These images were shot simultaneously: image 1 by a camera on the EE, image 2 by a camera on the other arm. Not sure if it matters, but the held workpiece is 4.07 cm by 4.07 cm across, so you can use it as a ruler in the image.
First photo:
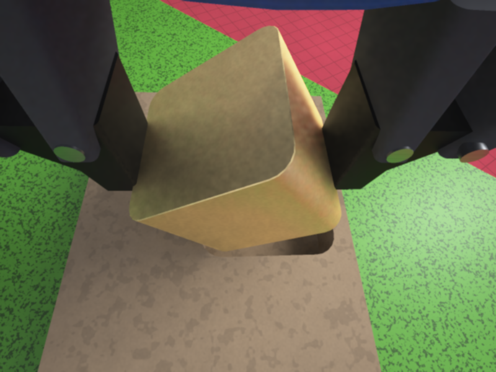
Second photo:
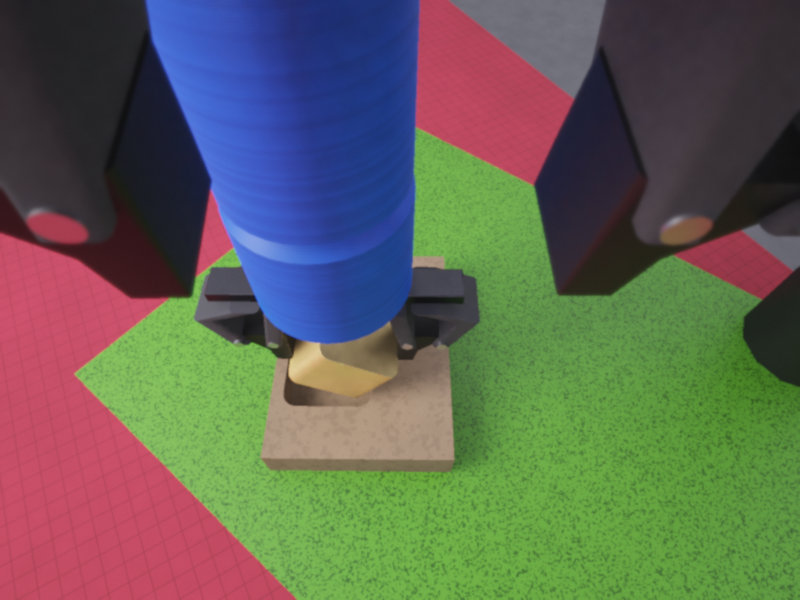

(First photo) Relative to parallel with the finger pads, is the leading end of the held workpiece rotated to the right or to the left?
Right

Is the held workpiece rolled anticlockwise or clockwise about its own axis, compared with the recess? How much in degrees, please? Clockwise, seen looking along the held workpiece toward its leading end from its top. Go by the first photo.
0.0°

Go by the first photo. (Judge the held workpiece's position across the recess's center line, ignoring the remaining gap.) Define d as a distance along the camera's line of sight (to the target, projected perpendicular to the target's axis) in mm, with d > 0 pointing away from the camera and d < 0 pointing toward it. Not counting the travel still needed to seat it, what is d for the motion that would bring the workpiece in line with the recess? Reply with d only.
2

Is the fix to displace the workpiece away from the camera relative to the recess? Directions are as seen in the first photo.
Yes

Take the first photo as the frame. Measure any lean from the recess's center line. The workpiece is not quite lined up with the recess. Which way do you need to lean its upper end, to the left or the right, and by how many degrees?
To the right, 33.0°

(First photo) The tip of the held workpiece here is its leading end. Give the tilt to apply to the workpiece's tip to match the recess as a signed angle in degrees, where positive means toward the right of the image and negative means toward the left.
-33.0°

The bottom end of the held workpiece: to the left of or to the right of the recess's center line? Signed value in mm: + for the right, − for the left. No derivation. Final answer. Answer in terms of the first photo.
-1

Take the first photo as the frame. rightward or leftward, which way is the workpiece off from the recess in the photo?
leftward
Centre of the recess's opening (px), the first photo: [265, 193]
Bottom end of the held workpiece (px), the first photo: [266, 180]
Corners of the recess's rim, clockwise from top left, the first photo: [204, 141], [316, 142], [337, 254], [199, 257]
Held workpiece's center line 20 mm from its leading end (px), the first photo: [231, 148]
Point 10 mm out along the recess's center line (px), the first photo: [269, 179]
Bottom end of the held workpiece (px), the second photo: [330, 352]
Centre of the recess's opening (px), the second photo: [330, 365]
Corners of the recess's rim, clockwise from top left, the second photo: [292, 328], [374, 329], [371, 406], [281, 405]
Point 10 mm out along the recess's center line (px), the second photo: [328, 356]
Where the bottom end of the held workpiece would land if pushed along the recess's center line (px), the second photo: [332, 363]
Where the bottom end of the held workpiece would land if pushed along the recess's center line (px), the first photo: [262, 196]

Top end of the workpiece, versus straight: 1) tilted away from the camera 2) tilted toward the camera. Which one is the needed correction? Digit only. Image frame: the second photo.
1

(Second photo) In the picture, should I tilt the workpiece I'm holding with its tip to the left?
No
